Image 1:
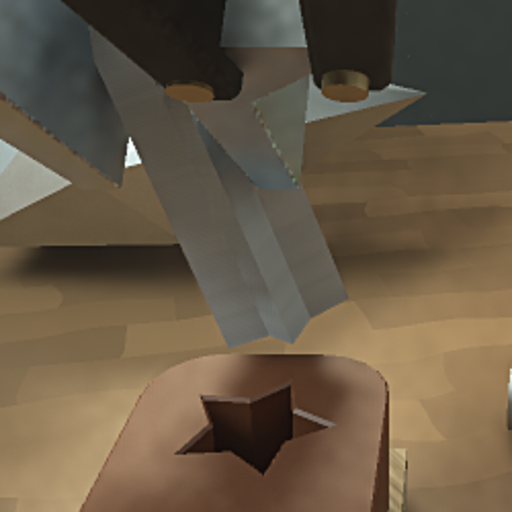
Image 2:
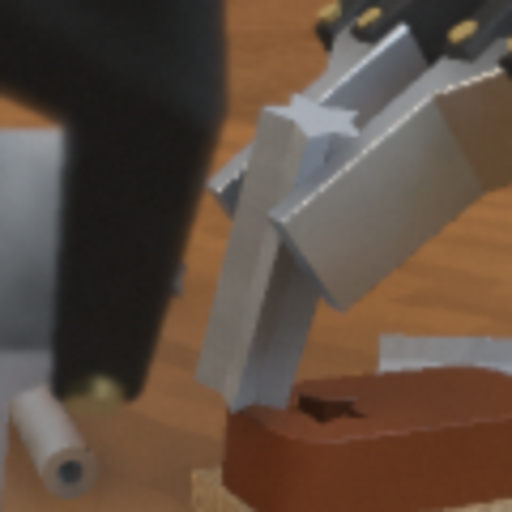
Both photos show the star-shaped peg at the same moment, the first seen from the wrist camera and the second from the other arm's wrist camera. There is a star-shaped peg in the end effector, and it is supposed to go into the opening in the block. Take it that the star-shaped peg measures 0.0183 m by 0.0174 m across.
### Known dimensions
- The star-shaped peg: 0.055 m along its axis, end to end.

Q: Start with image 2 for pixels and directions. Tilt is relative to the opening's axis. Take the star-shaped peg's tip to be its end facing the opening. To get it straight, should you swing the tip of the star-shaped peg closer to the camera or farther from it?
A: closer
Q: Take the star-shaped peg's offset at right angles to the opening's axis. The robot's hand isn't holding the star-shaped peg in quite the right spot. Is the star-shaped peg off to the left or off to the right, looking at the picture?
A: It's off to the left.
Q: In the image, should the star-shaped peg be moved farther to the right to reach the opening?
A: Yes
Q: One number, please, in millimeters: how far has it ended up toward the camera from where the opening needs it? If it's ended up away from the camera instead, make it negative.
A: +9 mm
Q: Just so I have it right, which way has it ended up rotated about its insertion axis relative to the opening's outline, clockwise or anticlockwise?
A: Clockwise
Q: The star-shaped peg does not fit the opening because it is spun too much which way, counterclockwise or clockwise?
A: clockwise
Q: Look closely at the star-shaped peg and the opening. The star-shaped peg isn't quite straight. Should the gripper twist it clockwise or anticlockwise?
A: anticlockwise
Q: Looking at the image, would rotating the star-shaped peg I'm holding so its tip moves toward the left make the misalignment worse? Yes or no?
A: Yes
